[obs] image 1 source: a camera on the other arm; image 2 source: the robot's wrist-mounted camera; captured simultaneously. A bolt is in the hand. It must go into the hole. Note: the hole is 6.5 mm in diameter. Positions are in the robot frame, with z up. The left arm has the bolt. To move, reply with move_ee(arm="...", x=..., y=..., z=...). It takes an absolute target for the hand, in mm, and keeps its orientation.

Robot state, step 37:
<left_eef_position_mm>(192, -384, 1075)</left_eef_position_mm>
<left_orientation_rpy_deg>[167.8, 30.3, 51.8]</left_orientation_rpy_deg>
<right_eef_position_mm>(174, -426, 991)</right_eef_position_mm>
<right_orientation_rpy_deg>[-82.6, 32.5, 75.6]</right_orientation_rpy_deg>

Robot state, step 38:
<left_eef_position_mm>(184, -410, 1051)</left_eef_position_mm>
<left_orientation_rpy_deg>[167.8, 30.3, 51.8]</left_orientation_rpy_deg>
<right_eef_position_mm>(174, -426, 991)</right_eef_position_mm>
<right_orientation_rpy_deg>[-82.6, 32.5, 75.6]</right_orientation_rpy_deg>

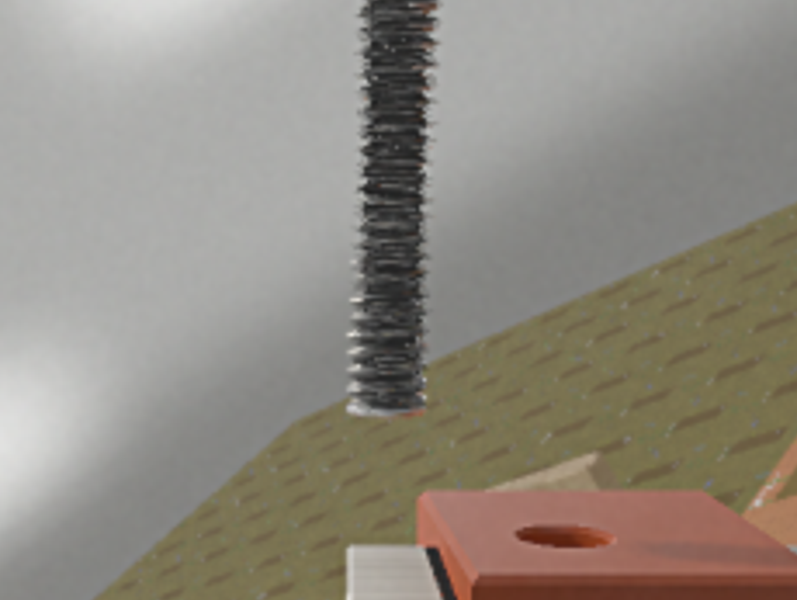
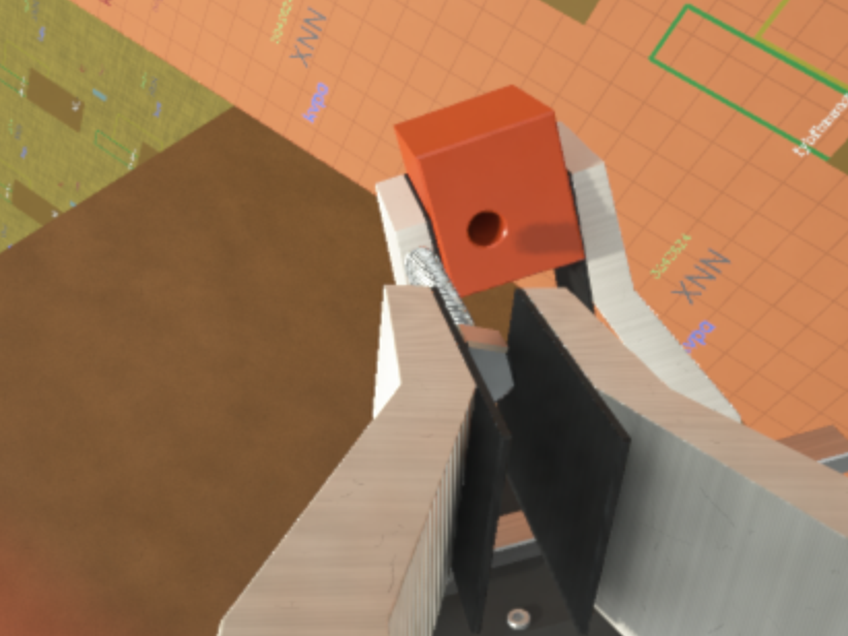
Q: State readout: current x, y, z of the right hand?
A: (174, -426, 991)
